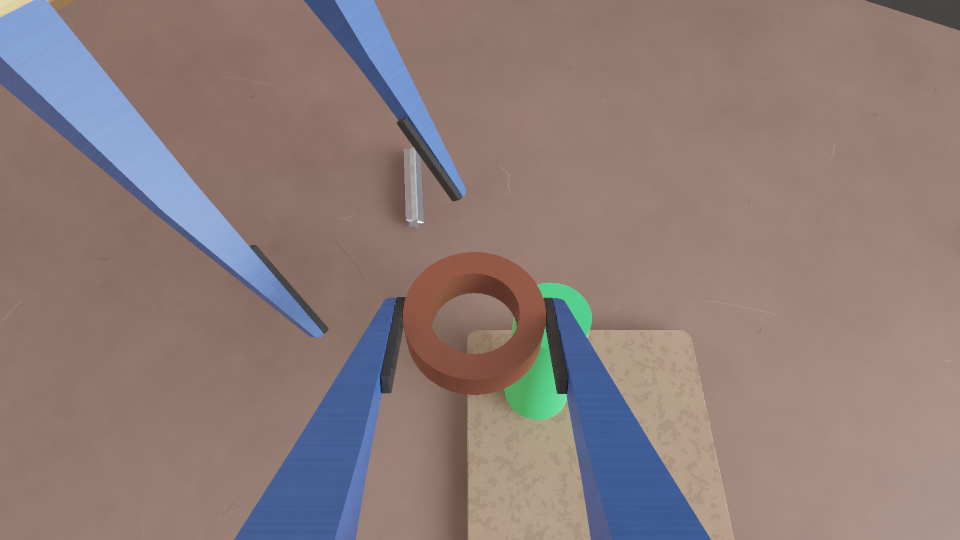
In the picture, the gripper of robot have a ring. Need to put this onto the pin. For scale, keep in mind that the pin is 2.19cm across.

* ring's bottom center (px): (474, 330)
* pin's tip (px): (553, 315)
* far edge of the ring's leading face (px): (484, 272)
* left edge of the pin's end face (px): (514, 309)
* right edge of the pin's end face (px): (591, 320)
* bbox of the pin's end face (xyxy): [514, 283, 591, 349]
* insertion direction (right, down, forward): [-0.02, 0.56, 0.83]
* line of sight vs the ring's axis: 26°
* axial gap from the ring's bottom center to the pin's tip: 6.8 mm
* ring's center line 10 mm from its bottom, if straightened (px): (475, 311)
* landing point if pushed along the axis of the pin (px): (474, 342)
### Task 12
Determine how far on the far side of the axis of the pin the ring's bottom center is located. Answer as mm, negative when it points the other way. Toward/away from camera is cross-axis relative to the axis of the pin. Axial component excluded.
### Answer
-12.1
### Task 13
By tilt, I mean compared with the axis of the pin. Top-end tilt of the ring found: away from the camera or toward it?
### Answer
The top end is tilted 3° toward the camera.
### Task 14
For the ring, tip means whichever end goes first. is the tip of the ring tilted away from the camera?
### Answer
yes
